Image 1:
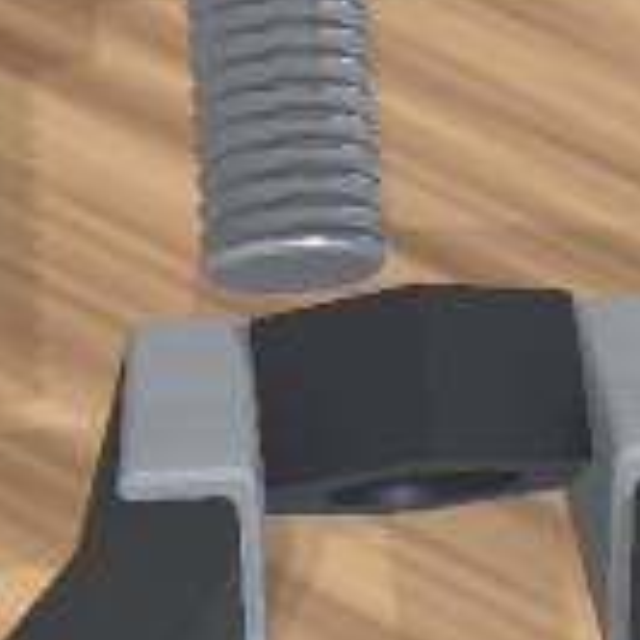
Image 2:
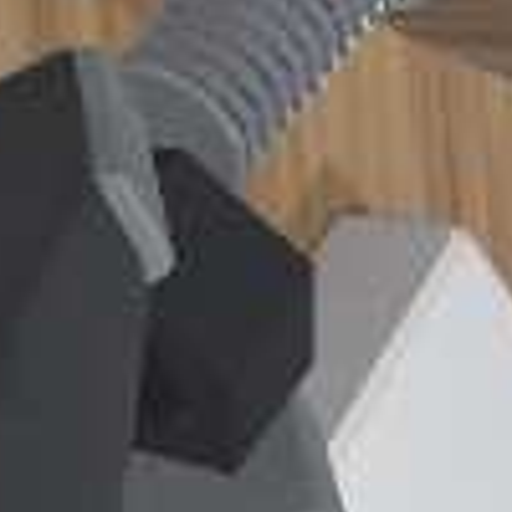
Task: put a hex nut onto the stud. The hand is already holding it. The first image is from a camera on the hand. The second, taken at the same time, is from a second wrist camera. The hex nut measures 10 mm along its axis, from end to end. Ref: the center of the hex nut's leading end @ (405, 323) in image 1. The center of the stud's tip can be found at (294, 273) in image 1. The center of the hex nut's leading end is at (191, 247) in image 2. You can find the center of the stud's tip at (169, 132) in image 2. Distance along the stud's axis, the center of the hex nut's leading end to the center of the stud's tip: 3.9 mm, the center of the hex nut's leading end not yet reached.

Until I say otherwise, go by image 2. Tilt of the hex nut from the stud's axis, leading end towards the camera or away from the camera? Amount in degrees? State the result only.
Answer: towards, 1°

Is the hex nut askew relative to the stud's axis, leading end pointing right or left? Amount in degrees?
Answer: left, 1°

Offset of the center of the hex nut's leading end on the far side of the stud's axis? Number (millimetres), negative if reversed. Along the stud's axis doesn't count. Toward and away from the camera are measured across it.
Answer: +3

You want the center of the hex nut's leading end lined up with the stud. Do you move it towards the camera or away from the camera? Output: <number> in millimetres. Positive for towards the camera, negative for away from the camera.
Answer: +3
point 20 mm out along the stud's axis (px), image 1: (316, 597)
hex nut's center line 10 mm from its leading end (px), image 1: (423, 485)
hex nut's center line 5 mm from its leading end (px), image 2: (149, 301)
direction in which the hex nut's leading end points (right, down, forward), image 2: [0.59, -0.66, 0.47]
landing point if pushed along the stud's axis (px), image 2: (224, 208)
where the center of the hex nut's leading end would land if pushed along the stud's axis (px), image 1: (400, 262)
